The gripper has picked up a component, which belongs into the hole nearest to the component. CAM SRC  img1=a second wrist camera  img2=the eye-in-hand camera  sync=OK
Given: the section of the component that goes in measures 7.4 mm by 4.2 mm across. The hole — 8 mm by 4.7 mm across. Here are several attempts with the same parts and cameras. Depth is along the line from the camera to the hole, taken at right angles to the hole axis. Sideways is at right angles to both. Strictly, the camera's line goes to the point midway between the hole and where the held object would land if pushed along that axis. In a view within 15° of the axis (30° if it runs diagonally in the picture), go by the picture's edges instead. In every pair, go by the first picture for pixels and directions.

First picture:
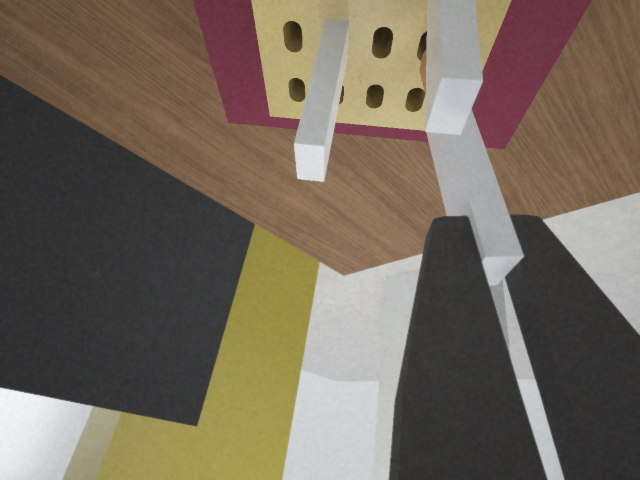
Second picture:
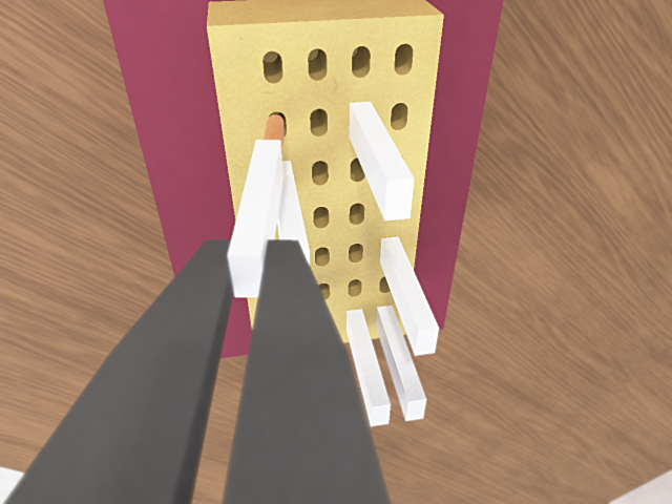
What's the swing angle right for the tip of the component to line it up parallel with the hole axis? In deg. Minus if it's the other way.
10
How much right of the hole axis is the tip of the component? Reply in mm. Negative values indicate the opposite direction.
0.3

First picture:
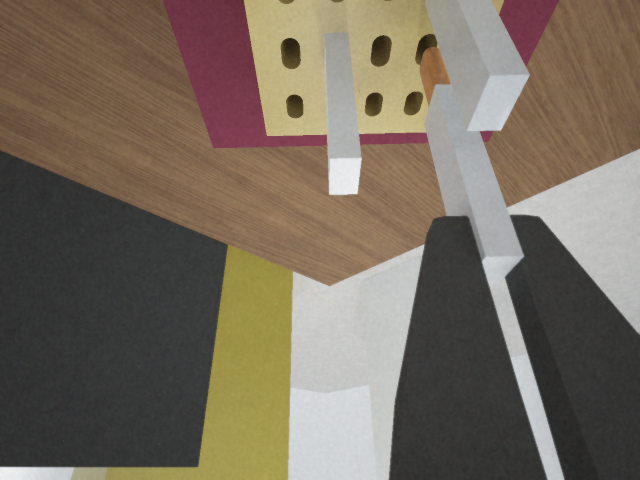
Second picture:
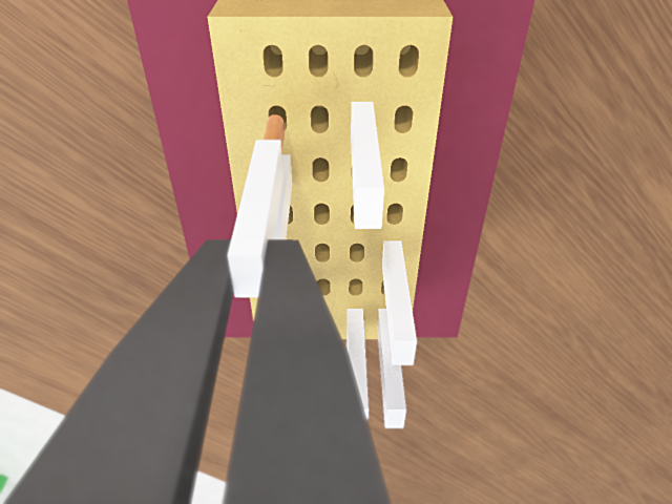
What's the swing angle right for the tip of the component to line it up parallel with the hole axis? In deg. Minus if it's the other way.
0
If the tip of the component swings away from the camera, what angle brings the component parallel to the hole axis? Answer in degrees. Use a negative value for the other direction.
0
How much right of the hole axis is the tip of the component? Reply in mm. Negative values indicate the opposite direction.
0.0

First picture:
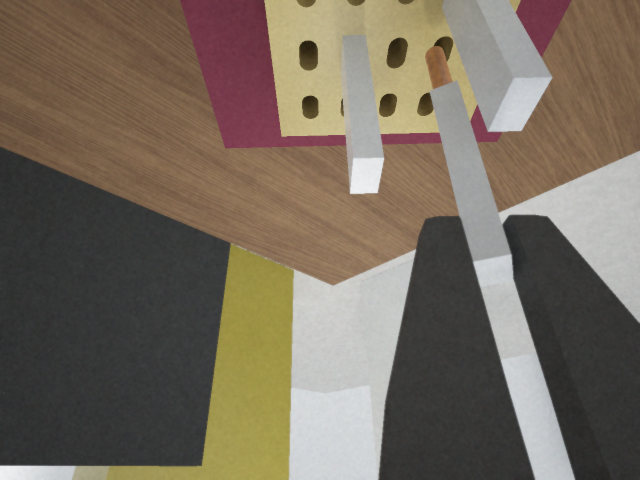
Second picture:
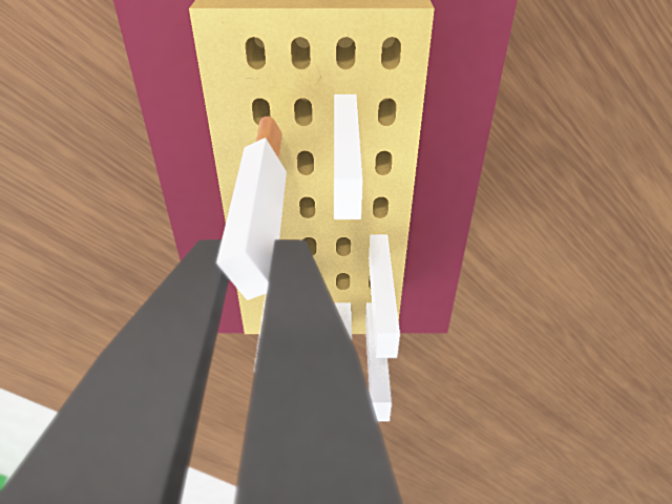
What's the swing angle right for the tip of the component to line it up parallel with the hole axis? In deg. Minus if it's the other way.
-1
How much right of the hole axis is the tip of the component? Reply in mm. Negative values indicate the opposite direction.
-1.7

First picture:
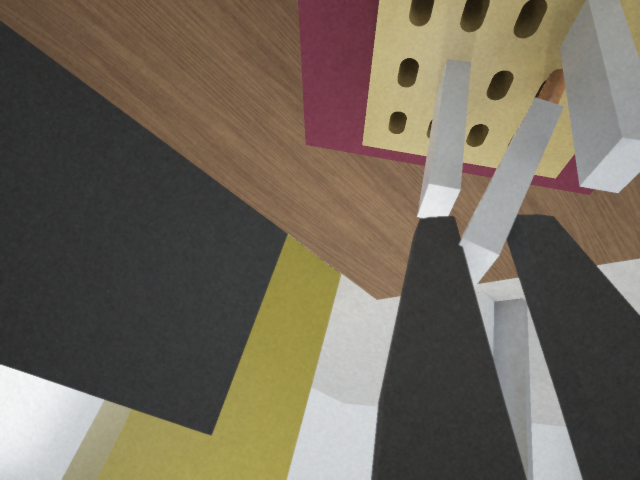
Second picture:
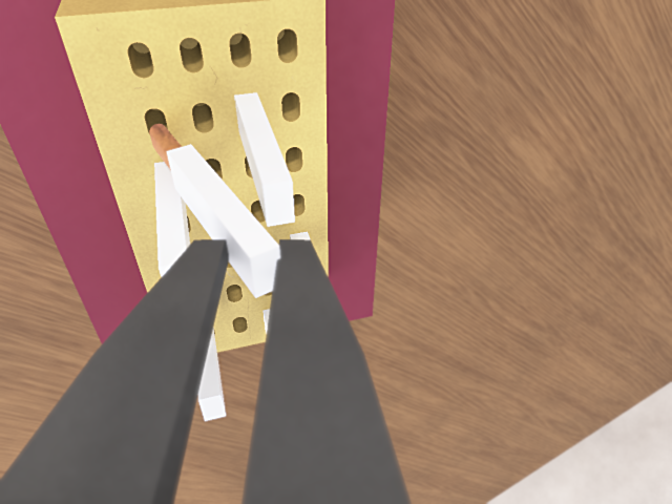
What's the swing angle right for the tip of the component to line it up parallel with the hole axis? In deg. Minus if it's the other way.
-14
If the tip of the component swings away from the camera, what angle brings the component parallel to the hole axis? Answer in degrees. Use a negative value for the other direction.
-10
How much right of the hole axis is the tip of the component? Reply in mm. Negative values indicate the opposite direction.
1.5

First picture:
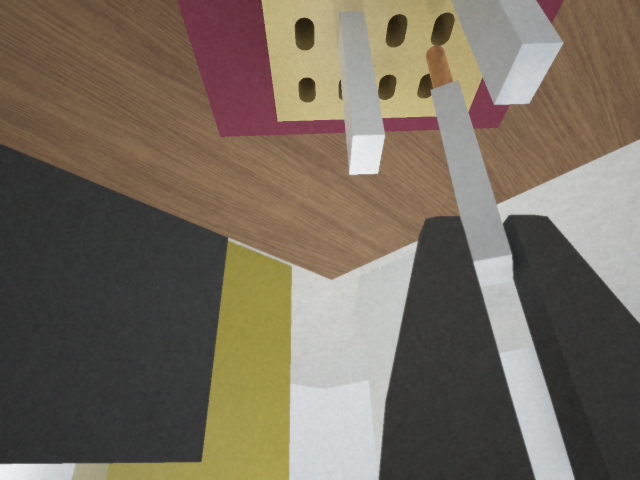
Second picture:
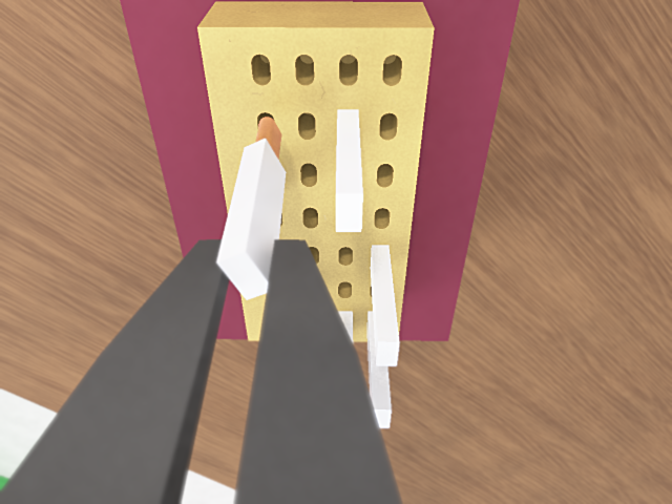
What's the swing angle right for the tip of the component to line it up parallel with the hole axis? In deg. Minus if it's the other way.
-2
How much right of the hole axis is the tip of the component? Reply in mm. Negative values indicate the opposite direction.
-3.3

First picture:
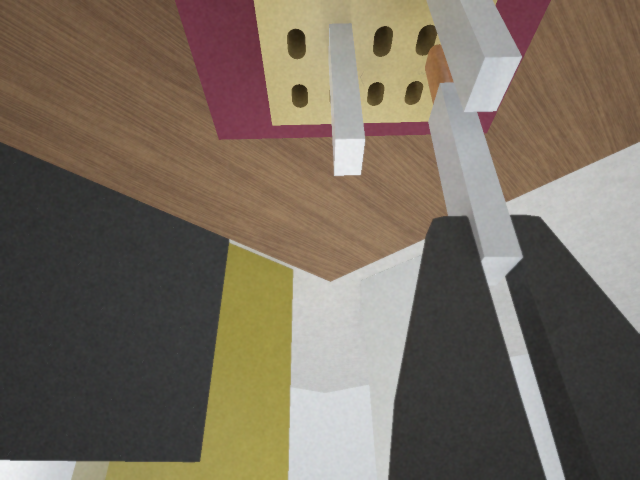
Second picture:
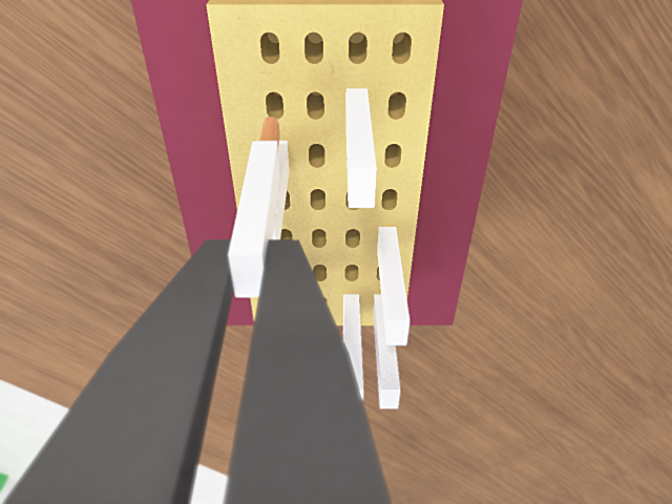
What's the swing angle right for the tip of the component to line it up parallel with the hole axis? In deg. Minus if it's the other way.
-2
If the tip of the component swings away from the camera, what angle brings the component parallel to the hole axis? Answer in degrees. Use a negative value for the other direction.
0
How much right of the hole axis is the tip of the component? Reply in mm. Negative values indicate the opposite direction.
0.8
